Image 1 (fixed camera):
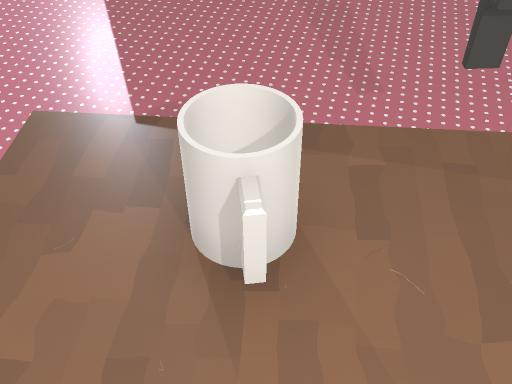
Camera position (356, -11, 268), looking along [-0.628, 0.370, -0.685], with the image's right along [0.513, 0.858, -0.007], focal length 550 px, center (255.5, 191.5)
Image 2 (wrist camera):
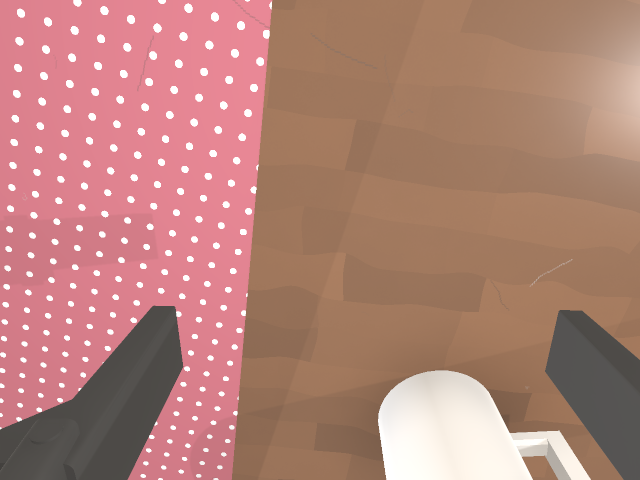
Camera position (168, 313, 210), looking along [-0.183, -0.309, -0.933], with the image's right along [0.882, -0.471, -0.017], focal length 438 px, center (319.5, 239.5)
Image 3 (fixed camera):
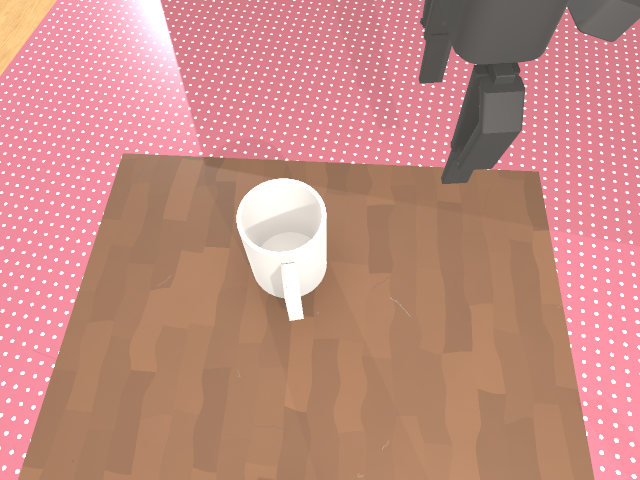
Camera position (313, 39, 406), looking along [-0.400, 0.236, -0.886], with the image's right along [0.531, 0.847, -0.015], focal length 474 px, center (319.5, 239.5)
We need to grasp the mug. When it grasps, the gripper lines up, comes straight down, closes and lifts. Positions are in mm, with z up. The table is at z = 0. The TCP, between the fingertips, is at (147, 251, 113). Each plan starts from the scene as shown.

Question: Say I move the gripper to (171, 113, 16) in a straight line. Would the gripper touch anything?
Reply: Yes

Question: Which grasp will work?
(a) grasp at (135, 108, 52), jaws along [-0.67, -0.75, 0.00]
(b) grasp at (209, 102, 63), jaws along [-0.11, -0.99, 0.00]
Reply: (a)

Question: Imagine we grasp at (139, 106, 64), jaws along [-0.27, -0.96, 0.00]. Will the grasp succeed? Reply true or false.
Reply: true

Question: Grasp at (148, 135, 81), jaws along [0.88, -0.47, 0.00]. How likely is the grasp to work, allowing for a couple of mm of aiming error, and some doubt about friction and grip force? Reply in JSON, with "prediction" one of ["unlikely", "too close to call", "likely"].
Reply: {"prediction": "too close to call"}

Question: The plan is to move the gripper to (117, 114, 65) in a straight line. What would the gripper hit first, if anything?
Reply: The mug

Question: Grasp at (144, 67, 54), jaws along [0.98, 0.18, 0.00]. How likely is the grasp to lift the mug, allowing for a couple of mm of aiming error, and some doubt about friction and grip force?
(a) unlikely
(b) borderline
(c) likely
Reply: a

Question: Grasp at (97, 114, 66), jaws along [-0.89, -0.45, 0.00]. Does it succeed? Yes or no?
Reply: No

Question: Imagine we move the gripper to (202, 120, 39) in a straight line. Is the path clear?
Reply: No

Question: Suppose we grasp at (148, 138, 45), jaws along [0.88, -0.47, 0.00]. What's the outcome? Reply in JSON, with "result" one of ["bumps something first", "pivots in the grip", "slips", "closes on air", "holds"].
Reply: {"result": "slips"}

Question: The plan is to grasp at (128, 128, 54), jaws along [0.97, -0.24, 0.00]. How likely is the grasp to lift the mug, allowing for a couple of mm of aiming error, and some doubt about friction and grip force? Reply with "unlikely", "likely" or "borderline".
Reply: likely

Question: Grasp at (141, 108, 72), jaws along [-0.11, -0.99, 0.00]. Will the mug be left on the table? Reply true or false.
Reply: false

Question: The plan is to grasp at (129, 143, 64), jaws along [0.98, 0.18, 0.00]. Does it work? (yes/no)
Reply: no

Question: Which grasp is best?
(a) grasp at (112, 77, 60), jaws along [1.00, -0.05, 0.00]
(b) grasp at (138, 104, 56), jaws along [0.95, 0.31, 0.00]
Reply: (b)

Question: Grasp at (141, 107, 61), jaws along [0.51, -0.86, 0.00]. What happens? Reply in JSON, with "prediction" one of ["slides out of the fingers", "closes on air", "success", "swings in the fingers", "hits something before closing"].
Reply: {"prediction": "success"}
